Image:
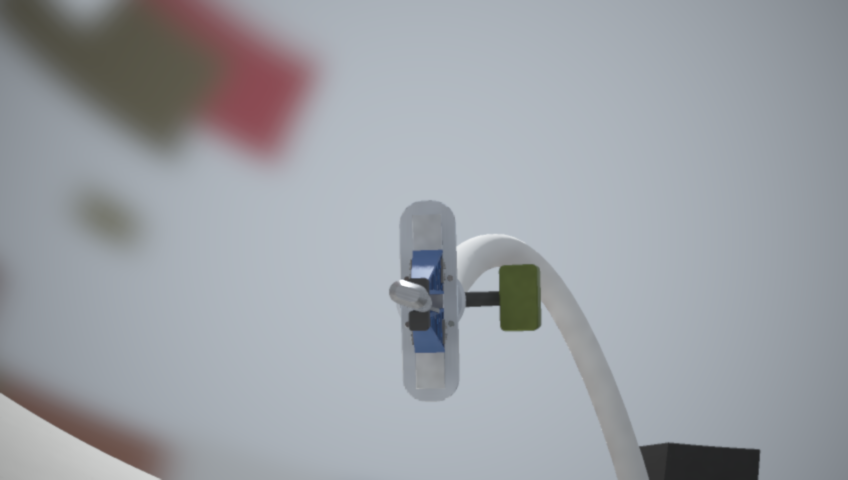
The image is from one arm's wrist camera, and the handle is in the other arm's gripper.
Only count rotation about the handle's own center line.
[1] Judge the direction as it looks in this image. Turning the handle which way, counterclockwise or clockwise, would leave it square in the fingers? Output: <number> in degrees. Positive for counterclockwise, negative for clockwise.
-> 17.4
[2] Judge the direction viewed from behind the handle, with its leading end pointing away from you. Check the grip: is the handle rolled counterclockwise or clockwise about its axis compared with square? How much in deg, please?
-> counterclockwise, 17.4 deg
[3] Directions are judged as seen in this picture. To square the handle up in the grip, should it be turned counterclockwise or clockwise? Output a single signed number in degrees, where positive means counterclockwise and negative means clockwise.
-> 17.4
